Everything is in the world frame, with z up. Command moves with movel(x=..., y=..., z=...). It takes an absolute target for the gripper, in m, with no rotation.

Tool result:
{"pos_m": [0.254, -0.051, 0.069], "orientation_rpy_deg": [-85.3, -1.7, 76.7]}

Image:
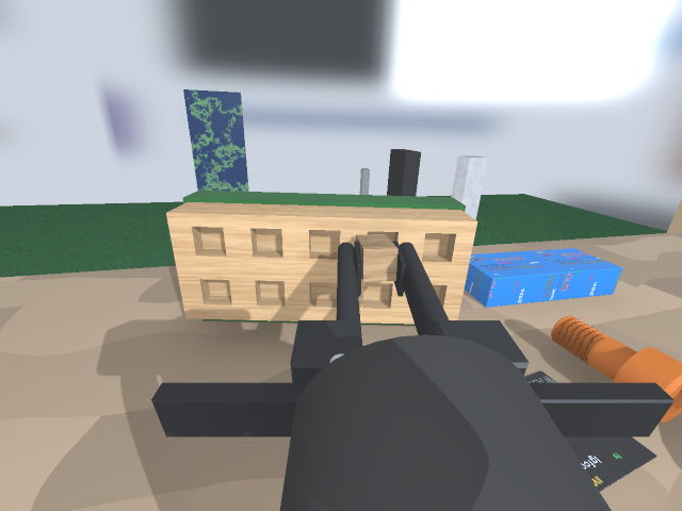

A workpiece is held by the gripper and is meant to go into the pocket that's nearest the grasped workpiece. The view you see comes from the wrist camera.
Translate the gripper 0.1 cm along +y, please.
movel(x=0.254, y=-0.050, z=0.069)
